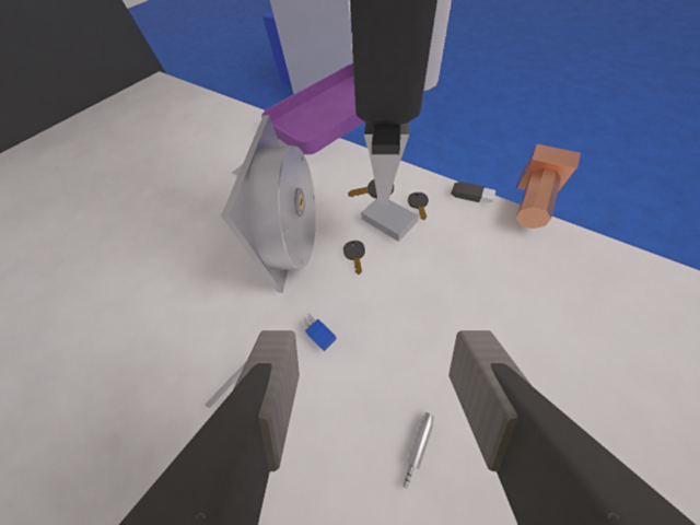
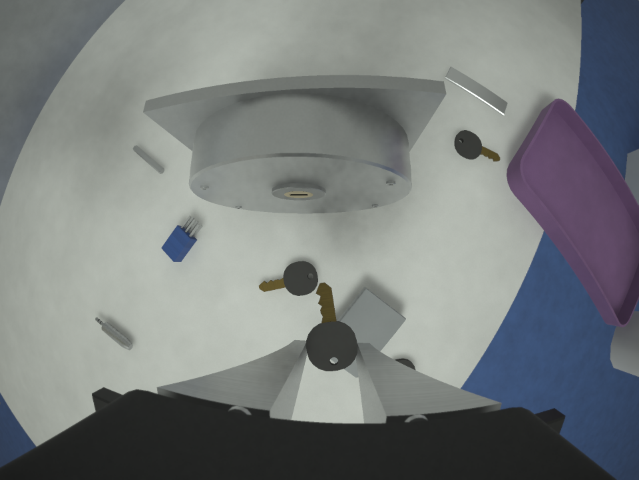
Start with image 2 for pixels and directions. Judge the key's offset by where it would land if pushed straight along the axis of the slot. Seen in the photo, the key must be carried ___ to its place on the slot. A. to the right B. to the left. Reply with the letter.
B
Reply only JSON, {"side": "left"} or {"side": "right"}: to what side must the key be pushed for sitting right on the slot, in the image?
{"side": "left"}
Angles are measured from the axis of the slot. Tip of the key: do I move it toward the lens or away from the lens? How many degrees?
Toward the lens, 7°
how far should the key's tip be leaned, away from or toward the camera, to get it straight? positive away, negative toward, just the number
-7°
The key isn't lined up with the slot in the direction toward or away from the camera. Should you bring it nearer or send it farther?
Nearer
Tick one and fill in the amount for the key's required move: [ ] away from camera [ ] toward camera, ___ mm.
Toward camera, 2 mm
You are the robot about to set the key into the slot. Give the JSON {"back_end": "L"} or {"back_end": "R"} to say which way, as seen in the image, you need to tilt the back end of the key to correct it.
{"back_end": "L"}
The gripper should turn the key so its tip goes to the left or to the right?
So the tip goes to the right.
